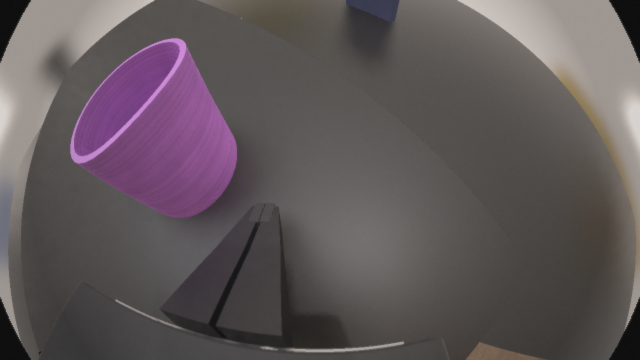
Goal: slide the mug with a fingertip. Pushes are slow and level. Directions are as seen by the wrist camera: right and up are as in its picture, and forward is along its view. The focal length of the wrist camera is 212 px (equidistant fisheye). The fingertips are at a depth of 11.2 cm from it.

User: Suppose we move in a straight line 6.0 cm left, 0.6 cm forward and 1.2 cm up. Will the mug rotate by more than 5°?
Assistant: Yes.

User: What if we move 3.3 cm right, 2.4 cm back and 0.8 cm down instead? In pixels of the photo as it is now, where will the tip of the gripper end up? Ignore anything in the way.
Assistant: (331, 245)

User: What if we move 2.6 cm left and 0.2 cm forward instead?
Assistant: (225, 215)
